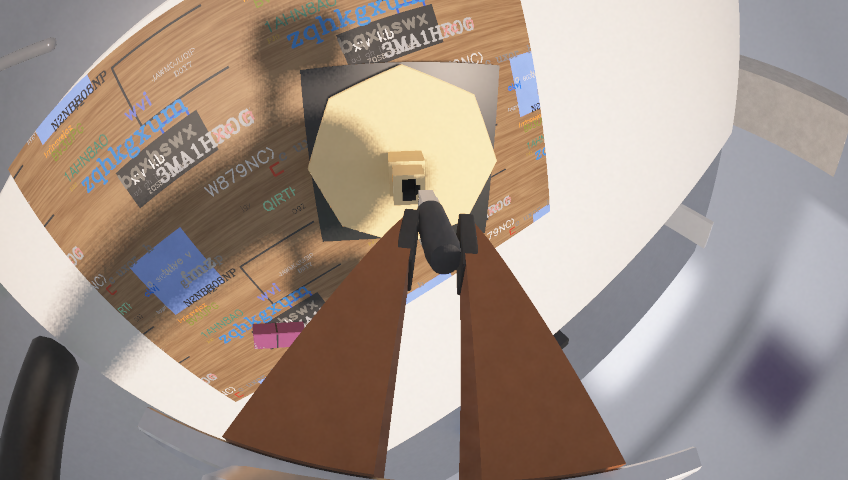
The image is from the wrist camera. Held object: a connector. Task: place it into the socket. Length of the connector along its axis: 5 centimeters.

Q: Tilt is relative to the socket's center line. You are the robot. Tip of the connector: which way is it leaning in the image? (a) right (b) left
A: b

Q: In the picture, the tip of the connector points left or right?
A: left

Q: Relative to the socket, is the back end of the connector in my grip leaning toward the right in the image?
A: Yes

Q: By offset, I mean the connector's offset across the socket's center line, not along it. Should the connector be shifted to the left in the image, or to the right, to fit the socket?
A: It should be shifted to the left.

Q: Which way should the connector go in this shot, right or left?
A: It should go left.

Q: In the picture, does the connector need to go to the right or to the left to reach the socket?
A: It needs to go to the left.

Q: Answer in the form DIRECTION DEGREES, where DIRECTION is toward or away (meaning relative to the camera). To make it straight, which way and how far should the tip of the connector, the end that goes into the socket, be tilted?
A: toward 3

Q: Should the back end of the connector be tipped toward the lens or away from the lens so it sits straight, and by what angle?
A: Away from the lens, 3°

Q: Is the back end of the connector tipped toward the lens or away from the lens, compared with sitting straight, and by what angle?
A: Toward the lens, 3°
